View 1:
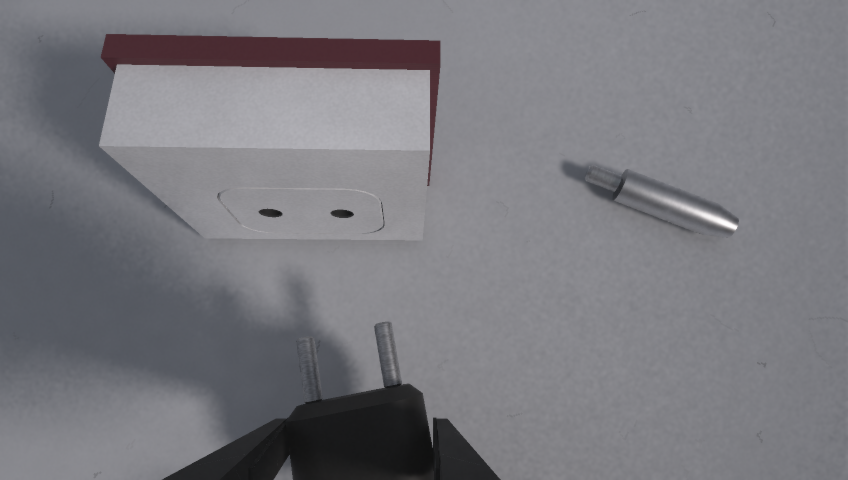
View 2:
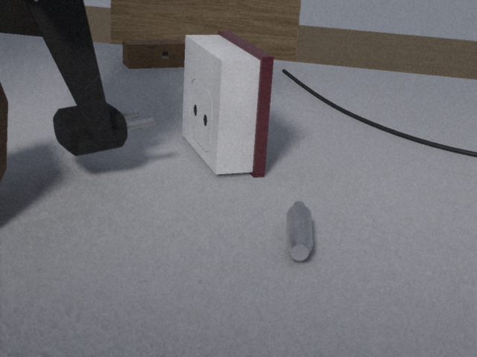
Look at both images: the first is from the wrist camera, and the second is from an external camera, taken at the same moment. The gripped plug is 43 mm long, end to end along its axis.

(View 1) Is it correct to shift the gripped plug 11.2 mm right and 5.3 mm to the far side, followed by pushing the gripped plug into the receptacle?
Not yet. That move goes the wrong way. Swing the gripped plug's rear end 12° left and 3° to the near side, pivoting on its tip. Shift the gripped plug 11.2 mm left and 5.3 mm to the far side. Then push it straight in.
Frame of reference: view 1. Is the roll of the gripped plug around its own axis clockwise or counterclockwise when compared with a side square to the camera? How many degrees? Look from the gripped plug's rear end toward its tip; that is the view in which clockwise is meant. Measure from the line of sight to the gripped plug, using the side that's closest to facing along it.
Counterclockwise, 7°
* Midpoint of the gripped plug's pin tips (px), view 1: (343, 330)
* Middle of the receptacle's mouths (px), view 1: (306, 213)
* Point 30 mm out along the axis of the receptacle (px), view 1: (297, 325)
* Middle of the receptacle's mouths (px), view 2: (200, 115)
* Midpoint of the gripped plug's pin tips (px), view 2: (146, 117)
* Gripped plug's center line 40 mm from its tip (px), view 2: (68, 132)
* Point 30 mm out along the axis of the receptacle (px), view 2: (144, 117)
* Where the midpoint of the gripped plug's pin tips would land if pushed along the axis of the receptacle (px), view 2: (206, 115)
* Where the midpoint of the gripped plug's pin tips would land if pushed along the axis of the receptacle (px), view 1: (349, 209)
